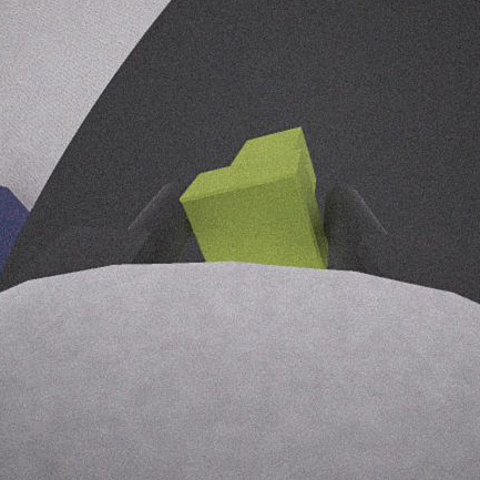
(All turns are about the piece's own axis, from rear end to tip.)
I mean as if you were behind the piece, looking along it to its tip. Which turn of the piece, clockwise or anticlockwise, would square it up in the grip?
clockwise

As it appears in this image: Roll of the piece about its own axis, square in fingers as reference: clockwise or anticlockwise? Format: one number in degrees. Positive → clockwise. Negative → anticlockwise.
-18

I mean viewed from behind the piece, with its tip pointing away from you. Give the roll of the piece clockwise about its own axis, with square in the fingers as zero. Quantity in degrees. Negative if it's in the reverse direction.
-18

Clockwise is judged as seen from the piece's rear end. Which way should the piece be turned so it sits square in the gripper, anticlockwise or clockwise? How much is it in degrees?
clockwise, 18 degrees
